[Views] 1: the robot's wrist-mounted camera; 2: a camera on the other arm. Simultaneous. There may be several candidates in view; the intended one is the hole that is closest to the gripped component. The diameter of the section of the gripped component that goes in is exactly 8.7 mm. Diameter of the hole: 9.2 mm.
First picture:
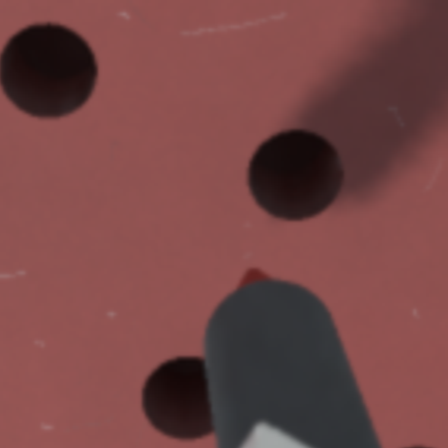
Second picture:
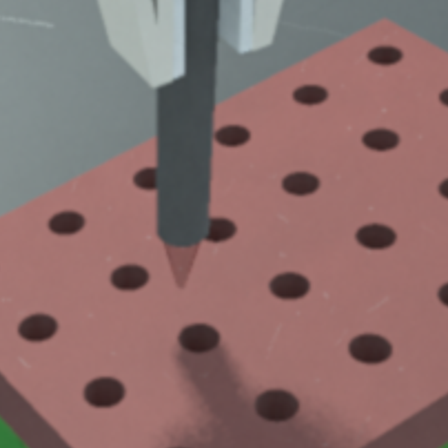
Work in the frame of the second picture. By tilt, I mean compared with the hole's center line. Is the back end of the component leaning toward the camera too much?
Yes
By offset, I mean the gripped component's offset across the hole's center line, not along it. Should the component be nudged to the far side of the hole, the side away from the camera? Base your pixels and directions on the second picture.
No
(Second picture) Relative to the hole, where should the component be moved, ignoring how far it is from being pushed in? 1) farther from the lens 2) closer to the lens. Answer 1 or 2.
2
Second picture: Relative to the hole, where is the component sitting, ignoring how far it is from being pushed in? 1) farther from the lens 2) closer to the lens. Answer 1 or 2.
1
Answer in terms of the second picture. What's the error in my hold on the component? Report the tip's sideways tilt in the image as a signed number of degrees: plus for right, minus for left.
-2°
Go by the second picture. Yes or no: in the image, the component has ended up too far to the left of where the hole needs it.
Yes
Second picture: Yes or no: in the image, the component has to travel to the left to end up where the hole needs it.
No
